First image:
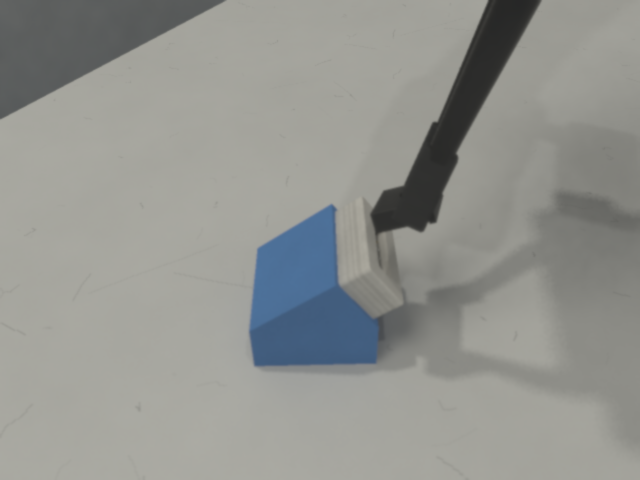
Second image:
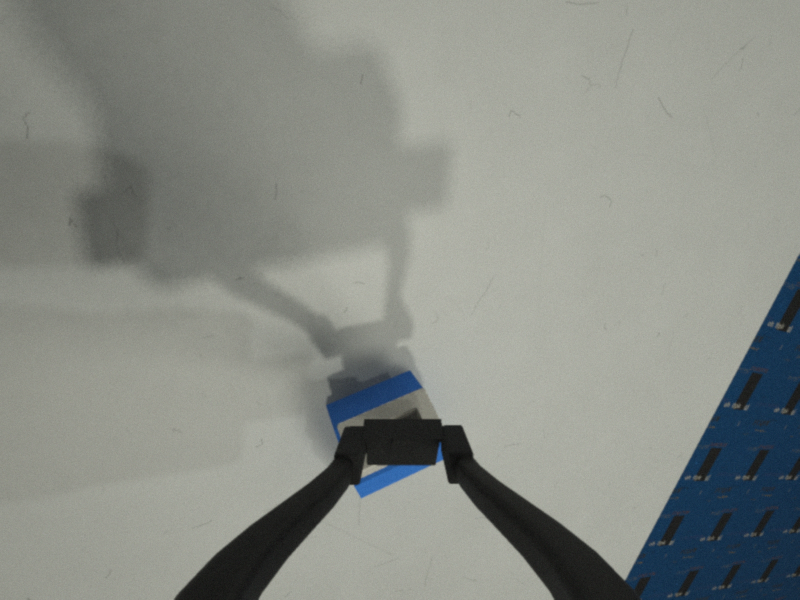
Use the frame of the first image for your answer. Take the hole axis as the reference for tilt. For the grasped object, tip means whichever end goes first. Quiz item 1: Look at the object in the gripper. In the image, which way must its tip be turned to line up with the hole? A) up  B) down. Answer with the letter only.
B
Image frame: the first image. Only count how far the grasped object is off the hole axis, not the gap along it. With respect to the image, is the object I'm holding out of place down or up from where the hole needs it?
up
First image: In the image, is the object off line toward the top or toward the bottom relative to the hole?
Toward the top
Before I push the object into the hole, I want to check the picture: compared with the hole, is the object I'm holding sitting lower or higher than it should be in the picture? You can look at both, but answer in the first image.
higher
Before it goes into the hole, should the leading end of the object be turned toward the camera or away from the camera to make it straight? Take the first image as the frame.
away
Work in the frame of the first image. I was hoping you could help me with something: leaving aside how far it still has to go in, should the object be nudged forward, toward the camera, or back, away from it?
back
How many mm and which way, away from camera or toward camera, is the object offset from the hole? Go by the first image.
6.3 mm toward the camera.
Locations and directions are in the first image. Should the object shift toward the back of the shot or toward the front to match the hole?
Toward the back
